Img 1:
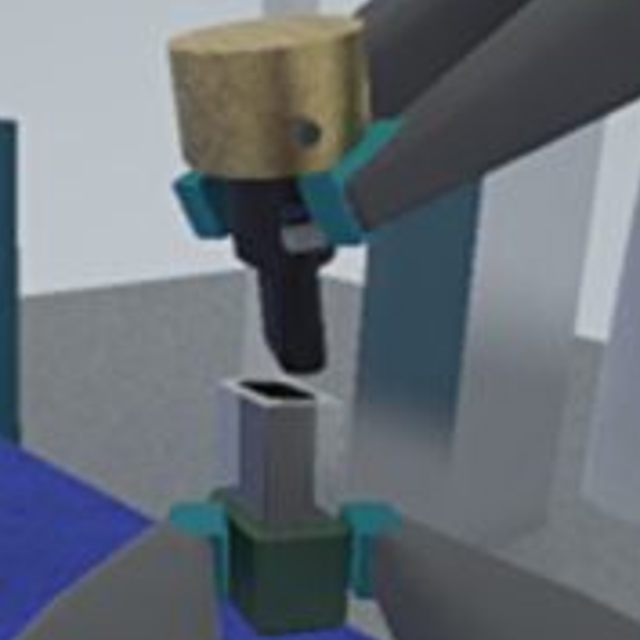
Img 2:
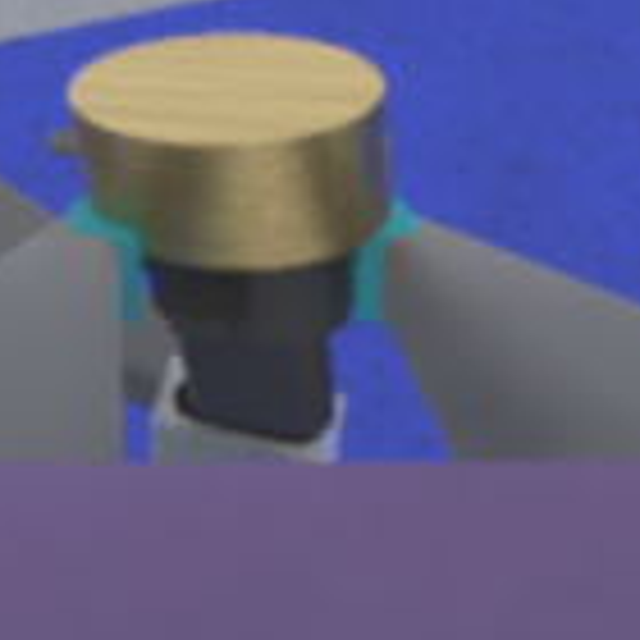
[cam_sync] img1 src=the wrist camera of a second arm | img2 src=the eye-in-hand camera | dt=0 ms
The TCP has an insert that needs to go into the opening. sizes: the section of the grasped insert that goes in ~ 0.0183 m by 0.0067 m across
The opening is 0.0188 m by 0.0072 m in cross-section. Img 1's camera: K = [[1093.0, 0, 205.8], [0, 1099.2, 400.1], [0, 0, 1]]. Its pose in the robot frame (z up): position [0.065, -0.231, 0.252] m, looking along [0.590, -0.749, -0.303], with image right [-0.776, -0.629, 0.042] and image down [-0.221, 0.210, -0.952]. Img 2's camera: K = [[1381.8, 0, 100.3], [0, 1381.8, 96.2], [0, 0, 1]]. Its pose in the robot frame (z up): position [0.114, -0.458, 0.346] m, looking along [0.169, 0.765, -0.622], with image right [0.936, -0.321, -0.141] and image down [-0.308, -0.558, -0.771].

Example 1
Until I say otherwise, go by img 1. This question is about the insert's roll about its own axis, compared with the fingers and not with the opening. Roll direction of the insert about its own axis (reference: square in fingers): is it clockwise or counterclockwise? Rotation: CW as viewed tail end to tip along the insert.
clockwise
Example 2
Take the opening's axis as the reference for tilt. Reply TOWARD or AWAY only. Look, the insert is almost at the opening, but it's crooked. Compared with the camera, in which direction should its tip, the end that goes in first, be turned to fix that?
TOWARD
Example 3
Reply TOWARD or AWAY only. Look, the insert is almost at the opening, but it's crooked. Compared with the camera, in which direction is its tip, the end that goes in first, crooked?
AWAY
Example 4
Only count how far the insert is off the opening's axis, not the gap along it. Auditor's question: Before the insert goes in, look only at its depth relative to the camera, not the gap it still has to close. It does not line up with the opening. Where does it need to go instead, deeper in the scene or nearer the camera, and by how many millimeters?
Nearer the camera, 3 mm
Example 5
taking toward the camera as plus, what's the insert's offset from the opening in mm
-3 mm
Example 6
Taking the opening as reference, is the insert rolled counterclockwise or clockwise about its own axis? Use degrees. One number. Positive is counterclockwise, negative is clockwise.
-8
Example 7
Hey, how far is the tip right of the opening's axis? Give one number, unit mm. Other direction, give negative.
3
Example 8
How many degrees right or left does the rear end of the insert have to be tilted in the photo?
6° right.
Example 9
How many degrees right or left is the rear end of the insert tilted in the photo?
6° left.
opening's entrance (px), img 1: [276, 389]
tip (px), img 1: [294, 353]
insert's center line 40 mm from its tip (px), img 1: [266, 65]
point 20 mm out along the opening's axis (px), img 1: [277, 246]
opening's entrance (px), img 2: [248, 408]
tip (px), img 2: [262, 410]
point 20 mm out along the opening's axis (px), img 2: [259, 302]
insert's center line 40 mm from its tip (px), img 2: [225, 119]
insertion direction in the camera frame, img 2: [0.01, 0.75, 0.66]
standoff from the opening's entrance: 5 mm
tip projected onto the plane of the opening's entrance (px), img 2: [259, 434]
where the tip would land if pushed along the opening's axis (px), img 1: [294, 386]
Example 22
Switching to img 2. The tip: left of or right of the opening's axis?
right
